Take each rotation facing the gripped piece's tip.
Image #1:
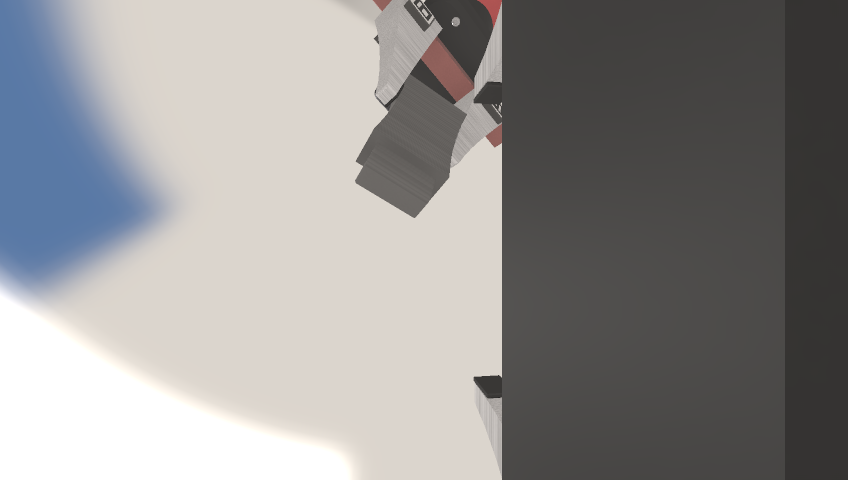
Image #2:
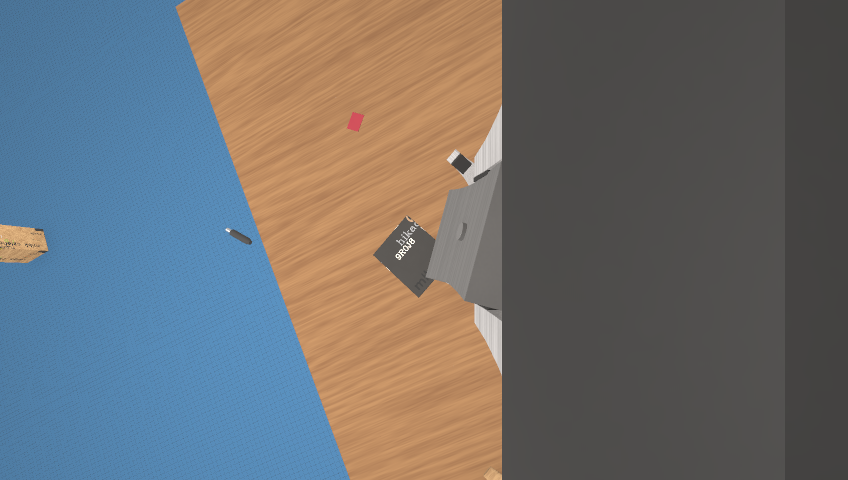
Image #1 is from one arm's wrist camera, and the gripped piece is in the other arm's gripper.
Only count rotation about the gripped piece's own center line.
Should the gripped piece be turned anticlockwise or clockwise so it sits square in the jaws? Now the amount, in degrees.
clockwise, 15°
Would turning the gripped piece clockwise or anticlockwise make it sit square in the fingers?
clockwise
